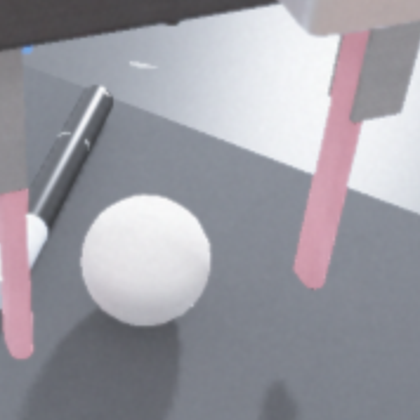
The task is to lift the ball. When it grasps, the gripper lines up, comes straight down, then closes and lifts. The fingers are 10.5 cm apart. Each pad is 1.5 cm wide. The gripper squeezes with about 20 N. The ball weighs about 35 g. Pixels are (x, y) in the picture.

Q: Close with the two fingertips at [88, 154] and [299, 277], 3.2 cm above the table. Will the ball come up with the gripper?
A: No
